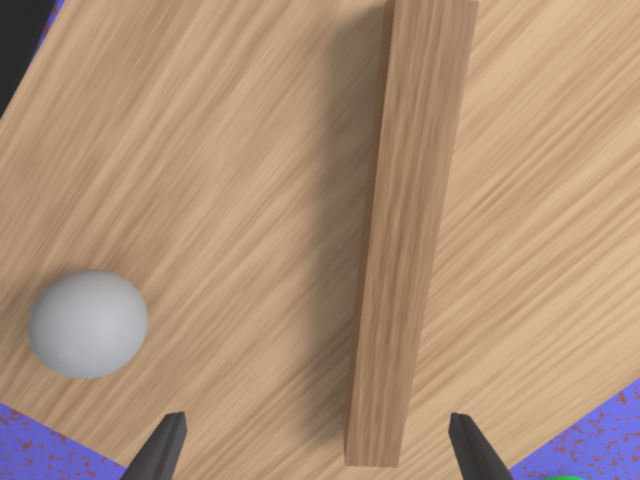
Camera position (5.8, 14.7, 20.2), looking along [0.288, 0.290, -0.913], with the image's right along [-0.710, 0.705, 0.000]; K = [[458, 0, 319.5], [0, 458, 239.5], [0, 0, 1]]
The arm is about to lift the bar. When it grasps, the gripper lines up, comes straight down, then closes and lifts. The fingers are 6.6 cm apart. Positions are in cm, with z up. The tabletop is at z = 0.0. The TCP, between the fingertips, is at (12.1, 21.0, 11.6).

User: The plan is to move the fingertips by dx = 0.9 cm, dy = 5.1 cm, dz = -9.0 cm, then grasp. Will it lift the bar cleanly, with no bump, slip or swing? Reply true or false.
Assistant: true

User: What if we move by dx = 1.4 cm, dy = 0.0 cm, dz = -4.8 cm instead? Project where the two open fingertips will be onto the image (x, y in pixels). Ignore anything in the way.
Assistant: (198, 336) and (383, 337)

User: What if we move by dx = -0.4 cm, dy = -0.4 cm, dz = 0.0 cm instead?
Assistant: (185, 403) and (453, 404)

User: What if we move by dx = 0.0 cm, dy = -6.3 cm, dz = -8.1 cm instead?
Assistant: (110, 164) and (288, 165)
